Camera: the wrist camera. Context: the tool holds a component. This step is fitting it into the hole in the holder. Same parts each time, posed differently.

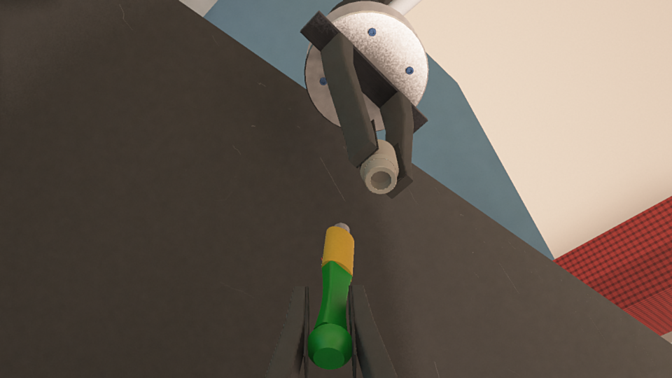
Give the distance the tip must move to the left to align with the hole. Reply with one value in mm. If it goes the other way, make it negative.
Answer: -17.9
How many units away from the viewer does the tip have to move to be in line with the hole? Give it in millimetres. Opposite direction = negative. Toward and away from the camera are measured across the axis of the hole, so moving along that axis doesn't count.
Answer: -22.2
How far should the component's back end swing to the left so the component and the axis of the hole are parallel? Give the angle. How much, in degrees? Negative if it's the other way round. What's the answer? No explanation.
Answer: -3.4
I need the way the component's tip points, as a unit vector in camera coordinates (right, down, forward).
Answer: [0.06, -0.50, 0.87]

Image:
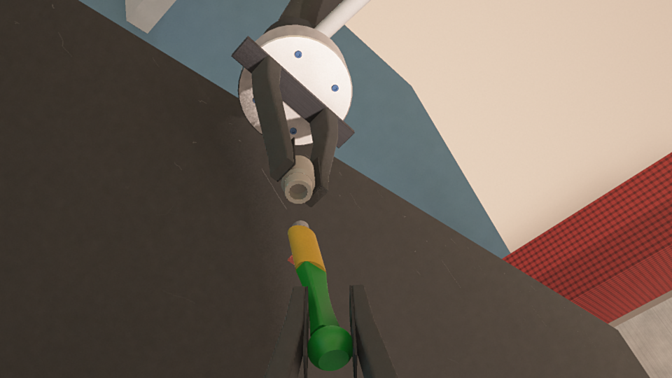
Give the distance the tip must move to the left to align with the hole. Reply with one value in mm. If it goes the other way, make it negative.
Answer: 0.1
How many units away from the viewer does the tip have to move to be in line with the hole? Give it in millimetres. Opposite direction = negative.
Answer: -3.5
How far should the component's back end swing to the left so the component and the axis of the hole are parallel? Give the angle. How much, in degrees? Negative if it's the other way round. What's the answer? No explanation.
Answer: 7.3
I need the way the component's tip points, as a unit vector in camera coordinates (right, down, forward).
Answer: [-0.21, -0.52, 0.82]

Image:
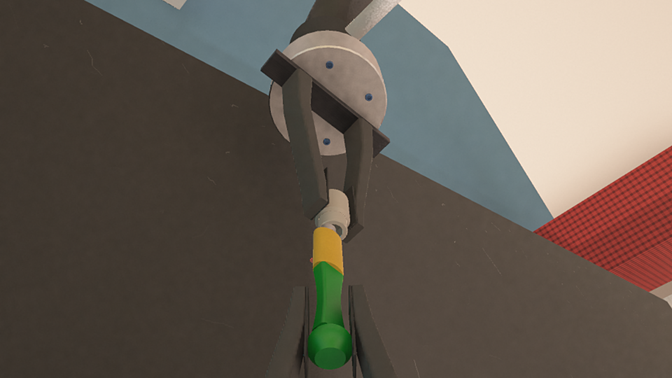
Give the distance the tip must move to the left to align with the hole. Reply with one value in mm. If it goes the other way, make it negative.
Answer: -2.4
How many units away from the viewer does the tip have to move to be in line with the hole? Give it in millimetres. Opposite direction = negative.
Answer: 6.1
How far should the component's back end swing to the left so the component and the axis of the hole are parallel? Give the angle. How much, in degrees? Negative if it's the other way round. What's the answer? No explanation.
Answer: -0.3
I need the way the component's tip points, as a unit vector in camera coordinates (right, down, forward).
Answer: [-0.03, -0.49, 0.87]
